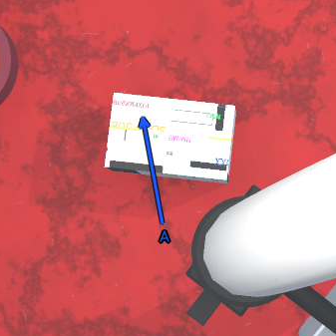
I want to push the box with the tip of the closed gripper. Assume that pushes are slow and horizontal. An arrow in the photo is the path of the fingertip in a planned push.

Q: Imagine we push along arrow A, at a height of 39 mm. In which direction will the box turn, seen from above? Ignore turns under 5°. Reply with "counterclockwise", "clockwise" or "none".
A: clockwise
